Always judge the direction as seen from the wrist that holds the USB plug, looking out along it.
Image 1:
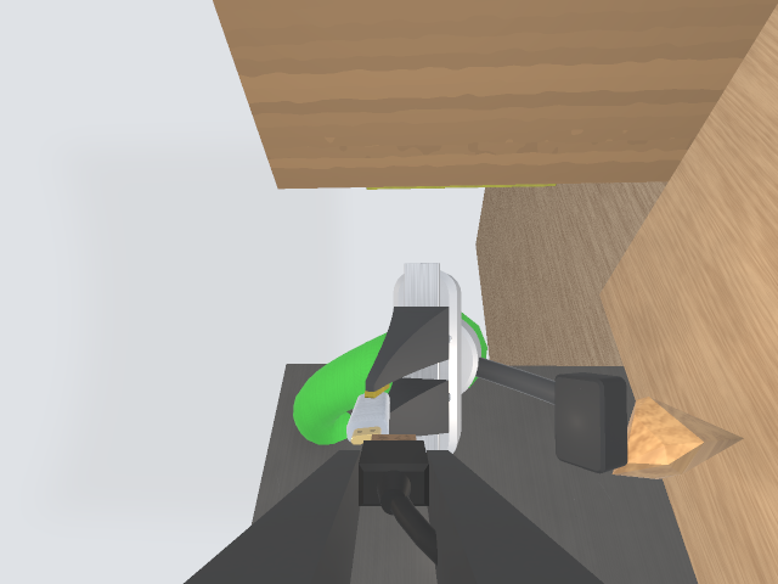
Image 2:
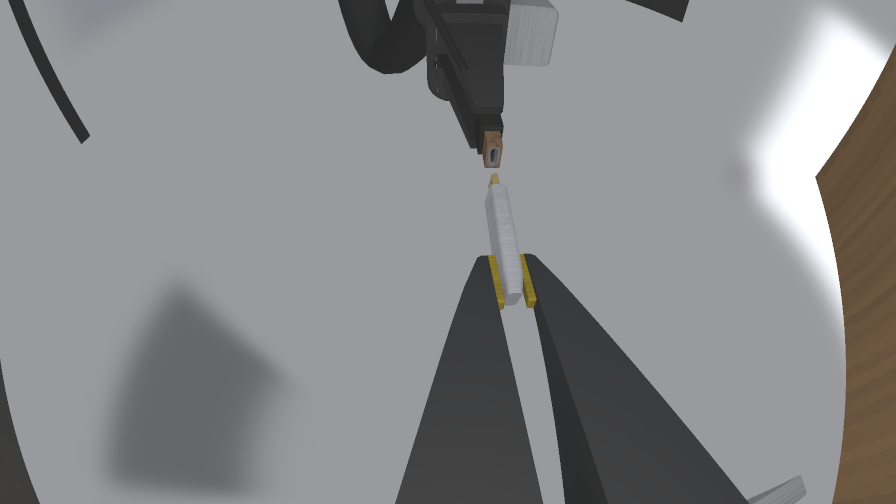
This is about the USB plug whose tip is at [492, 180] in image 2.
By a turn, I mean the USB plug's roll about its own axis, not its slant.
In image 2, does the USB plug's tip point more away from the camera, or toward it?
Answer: away

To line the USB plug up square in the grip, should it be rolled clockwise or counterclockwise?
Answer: counterclockwise

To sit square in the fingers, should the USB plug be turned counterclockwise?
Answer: yes
